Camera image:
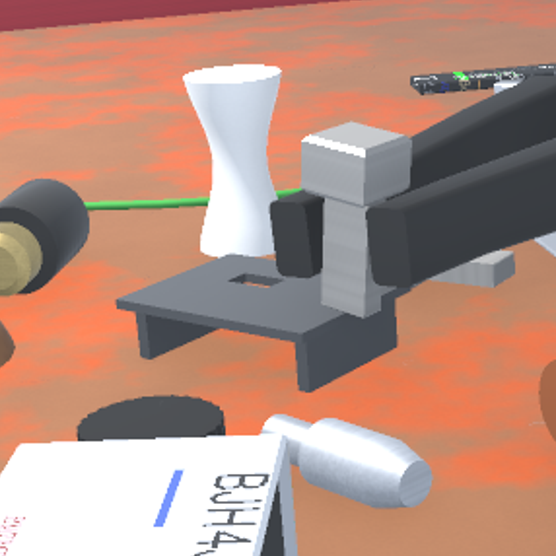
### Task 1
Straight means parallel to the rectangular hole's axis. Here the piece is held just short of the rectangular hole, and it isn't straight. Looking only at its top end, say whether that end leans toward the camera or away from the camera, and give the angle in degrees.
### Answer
Toward the camera, 5°
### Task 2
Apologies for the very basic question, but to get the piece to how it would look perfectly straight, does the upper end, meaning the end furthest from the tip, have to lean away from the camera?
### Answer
Yes
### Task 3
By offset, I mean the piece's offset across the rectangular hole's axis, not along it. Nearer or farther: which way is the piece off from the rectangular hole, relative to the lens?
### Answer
Nearer
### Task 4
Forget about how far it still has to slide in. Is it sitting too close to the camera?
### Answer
Yes
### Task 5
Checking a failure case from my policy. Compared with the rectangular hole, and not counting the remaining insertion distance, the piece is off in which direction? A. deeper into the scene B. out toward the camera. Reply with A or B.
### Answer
B
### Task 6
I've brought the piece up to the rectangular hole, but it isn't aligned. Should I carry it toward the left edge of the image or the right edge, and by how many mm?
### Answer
The left edge, 20 mm
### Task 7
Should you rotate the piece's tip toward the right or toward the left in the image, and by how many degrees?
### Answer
Toward the right, 5°
